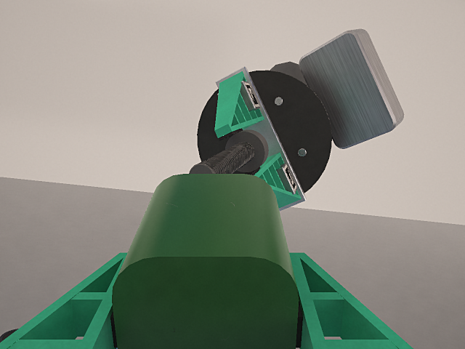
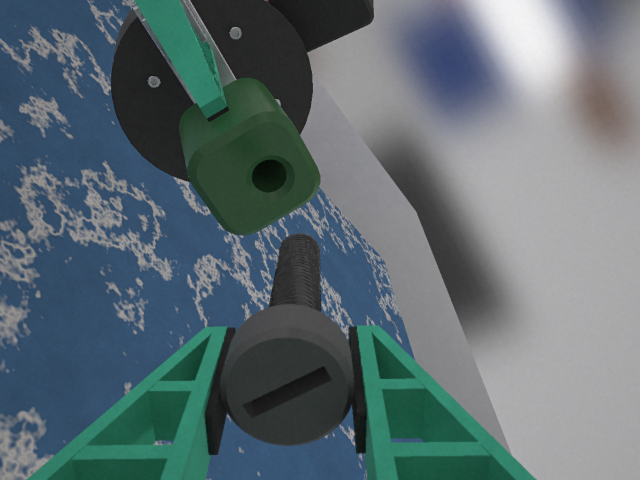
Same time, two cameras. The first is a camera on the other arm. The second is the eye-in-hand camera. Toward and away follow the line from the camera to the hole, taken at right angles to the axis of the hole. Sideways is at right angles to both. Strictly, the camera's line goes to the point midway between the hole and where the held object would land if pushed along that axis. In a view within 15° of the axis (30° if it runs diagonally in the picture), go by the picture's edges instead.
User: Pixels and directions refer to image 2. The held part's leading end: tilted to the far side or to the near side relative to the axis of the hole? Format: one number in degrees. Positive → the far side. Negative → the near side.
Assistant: 17

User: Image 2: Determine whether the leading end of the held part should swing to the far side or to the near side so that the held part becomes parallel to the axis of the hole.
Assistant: Near side

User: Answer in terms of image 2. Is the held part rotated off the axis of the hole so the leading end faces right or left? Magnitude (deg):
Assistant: 9° right

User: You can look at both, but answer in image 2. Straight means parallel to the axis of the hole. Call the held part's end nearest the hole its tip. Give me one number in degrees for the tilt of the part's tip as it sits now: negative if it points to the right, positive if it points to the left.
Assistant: -9°

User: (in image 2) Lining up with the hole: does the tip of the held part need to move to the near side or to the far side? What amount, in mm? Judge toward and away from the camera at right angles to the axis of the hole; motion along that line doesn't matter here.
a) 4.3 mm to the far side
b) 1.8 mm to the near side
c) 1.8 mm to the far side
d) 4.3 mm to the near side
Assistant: d
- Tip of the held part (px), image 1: (201, 177)
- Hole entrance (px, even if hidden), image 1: (207, 218)
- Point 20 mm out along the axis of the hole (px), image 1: (211, 189)
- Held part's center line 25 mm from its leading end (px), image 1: (224, 164)
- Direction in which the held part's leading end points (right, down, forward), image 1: [-0.30, 0.21, -0.93]
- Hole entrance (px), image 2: (270, 178)
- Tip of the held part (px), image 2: (299, 251)
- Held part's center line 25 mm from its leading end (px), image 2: (296, 290)
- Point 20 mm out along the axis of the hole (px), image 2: (285, 208)
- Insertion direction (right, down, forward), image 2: [-0.27, -0.47, 0.84]
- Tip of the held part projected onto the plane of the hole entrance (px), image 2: (271, 193)
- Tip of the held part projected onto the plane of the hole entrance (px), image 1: (192, 225)
